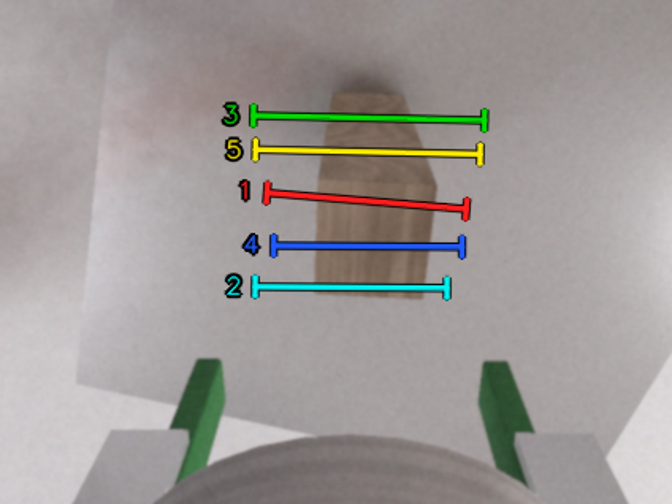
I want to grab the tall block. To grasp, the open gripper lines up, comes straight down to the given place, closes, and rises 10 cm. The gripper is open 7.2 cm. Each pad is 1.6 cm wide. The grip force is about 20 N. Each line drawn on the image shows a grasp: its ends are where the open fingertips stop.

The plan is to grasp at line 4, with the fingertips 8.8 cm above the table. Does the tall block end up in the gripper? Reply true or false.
true
